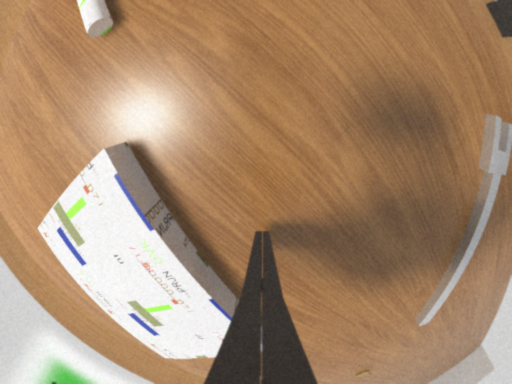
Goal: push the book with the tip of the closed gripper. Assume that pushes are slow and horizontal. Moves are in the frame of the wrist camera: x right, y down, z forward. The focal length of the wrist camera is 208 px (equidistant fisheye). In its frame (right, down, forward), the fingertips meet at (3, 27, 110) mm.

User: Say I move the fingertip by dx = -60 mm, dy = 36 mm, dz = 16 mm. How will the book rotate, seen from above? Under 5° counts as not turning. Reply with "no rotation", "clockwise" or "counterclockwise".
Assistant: no rotation
